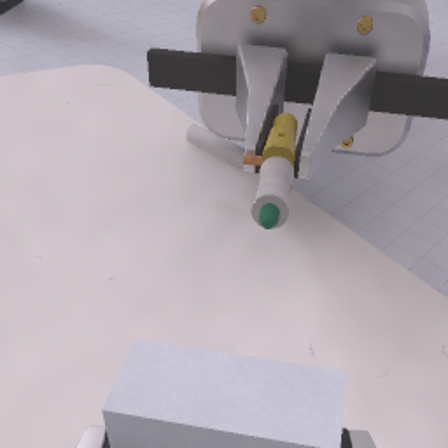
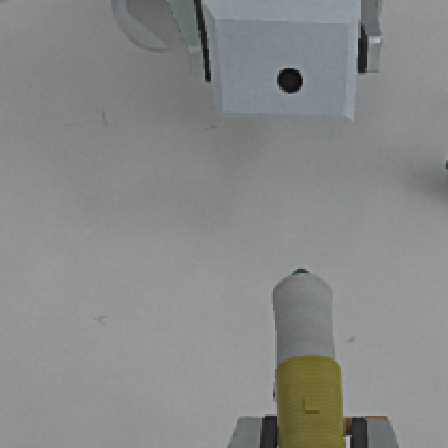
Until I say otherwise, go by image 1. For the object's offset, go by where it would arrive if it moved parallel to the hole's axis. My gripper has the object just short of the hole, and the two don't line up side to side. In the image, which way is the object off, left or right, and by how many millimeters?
Left, 3 mm

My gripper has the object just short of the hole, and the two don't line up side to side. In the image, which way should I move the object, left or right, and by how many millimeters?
Right, 3 mm

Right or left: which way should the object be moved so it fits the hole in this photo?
right

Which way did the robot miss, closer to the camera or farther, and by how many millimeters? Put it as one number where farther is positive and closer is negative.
+3 mm

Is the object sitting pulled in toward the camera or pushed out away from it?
Pushed out away from the camera, 3 mm.

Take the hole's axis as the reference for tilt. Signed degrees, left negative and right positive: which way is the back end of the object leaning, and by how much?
-4°
